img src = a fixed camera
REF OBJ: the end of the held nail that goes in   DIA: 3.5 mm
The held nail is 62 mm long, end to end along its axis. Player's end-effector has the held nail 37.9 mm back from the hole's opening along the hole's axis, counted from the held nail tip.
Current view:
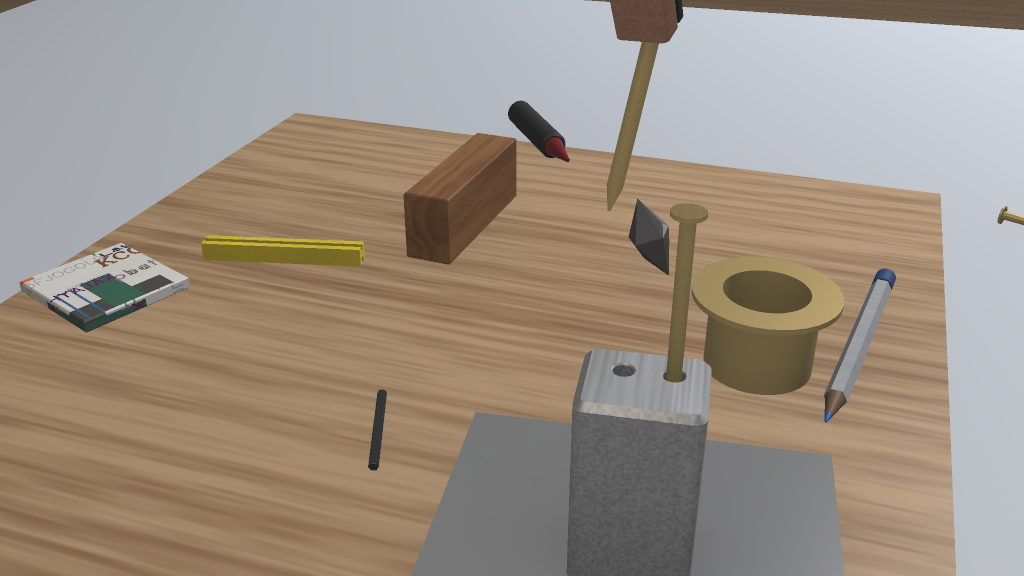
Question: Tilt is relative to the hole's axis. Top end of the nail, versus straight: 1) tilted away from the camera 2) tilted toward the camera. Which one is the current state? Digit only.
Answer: 1
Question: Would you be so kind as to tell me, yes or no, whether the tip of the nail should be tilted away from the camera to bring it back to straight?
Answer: Yes
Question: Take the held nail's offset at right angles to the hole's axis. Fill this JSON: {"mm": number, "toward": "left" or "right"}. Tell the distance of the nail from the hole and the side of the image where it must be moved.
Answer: {"mm": 5, "toward": "right"}
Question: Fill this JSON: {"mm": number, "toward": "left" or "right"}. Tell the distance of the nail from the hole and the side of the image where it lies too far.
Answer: {"mm": 5, "toward": "left"}
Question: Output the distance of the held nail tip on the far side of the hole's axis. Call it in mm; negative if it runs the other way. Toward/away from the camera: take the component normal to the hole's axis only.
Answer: 3
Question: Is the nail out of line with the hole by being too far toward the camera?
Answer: No
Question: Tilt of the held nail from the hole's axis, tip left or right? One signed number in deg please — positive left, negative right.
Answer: 11
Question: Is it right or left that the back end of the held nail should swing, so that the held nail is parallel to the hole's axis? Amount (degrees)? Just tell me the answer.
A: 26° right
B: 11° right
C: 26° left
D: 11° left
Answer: D
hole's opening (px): x=623, y=369
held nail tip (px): x=608, y=211
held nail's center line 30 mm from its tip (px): x=643, y=68
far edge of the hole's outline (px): x=623, y=363
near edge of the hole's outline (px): x=623, y=375
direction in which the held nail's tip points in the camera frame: [-0.22, 0.95, 0.21]
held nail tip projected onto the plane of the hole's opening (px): x=601, y=361
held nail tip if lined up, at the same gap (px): x=632, y=217
